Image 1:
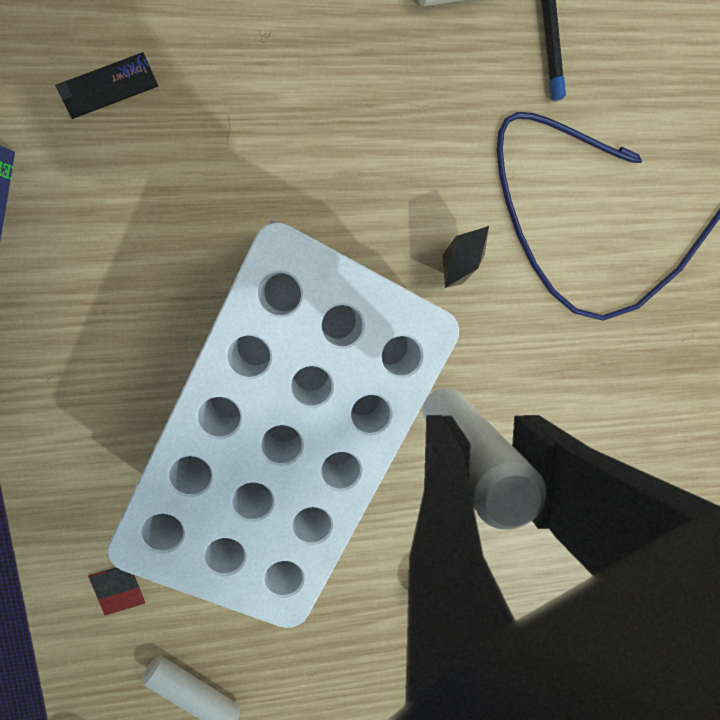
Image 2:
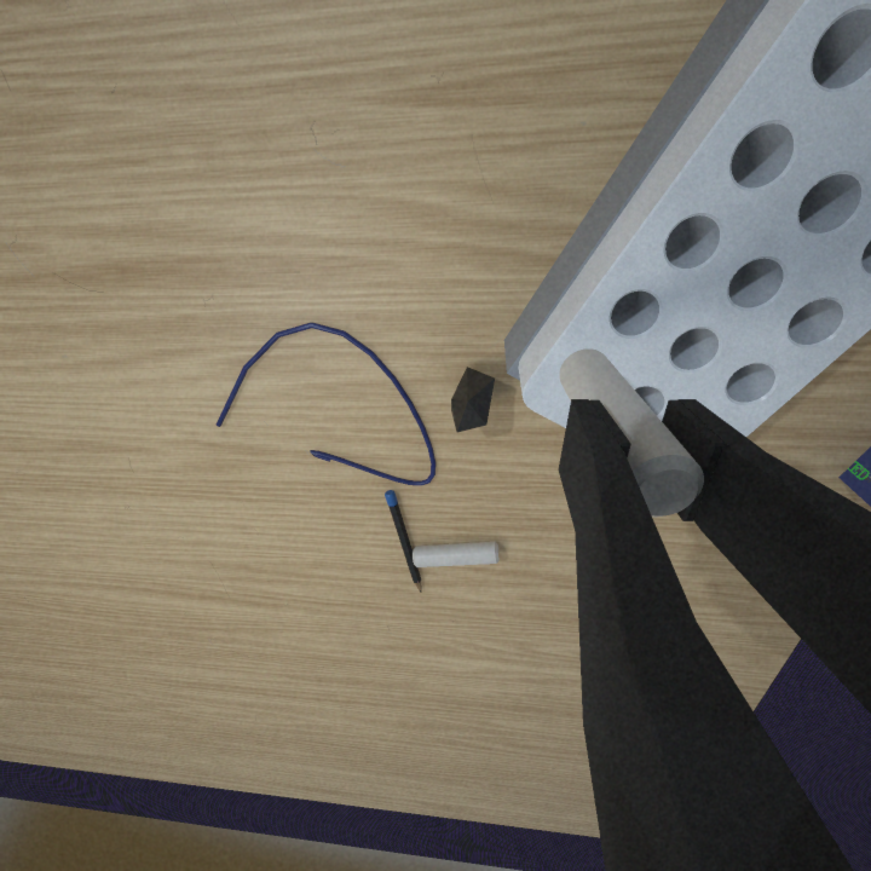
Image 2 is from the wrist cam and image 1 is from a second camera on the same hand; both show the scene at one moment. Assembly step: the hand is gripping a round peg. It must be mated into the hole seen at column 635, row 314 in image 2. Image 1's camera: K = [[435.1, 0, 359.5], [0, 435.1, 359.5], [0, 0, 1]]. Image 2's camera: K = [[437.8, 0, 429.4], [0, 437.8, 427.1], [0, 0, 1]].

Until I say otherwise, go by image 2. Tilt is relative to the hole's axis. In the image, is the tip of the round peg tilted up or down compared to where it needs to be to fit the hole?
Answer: down

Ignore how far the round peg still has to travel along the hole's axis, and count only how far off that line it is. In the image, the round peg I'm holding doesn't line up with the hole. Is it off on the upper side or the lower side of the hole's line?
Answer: lower

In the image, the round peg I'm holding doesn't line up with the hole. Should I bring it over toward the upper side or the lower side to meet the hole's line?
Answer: upper

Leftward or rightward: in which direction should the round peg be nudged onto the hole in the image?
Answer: Rightward

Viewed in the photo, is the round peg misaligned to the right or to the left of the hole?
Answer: Left

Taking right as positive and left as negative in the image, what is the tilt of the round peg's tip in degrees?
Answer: -4°

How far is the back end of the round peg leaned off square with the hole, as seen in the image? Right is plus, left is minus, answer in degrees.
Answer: 4°
